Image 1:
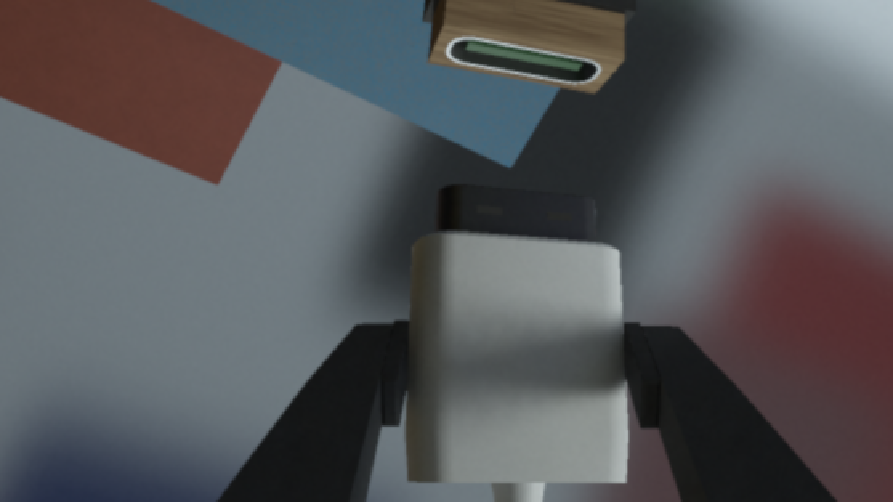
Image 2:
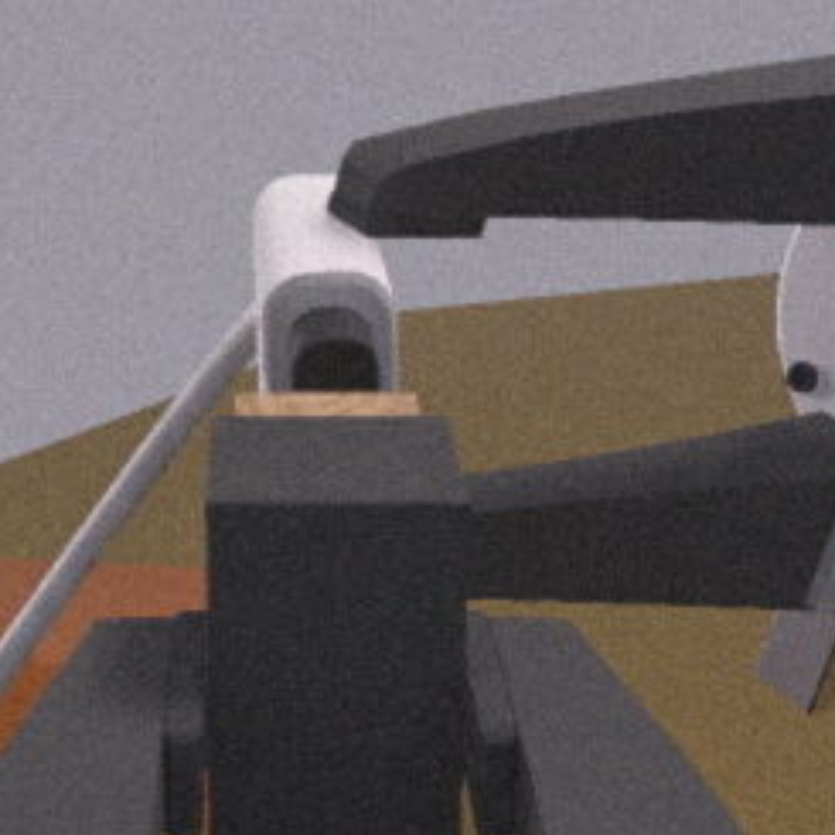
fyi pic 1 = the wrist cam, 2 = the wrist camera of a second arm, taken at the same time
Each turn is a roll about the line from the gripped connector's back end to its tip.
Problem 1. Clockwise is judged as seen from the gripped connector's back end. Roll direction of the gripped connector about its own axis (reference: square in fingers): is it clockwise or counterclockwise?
clockwise
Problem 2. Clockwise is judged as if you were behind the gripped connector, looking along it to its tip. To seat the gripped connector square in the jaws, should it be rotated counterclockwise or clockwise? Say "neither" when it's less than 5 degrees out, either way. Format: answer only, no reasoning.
counterclockwise
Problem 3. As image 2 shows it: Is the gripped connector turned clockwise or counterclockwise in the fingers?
counterclockwise
